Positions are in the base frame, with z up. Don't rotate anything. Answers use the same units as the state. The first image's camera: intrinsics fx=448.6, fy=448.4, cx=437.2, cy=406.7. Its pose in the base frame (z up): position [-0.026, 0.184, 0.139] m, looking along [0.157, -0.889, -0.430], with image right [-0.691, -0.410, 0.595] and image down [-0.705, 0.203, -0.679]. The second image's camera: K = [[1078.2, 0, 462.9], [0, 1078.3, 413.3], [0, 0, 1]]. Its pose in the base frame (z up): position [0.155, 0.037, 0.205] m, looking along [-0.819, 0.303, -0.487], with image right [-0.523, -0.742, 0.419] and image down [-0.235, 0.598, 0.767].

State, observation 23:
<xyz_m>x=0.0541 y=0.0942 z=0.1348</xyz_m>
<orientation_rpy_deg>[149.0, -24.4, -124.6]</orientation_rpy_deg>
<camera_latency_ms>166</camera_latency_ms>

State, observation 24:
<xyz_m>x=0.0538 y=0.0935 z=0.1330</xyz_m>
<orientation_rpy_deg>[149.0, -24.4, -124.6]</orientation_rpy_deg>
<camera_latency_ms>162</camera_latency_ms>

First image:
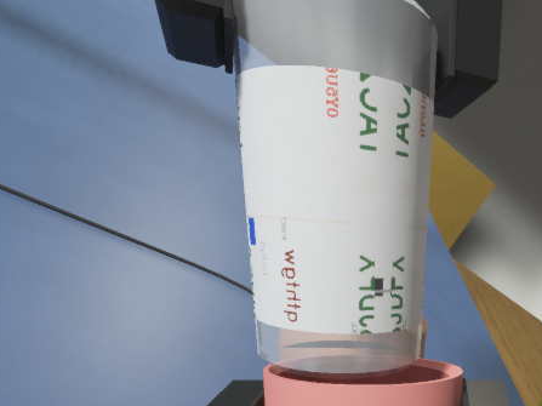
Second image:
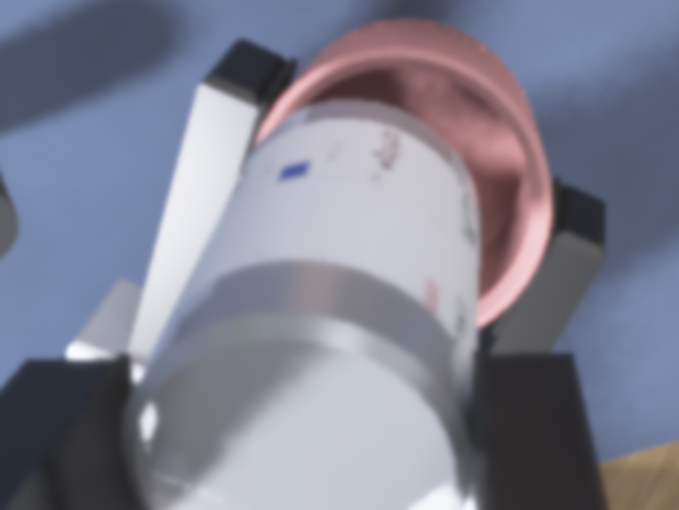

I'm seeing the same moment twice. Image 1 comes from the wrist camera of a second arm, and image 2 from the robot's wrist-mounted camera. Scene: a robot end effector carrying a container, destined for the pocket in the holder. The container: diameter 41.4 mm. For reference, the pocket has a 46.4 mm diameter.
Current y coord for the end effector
0.0935 m
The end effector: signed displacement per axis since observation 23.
x=-0.0003 y=-0.0007 z=-0.0018
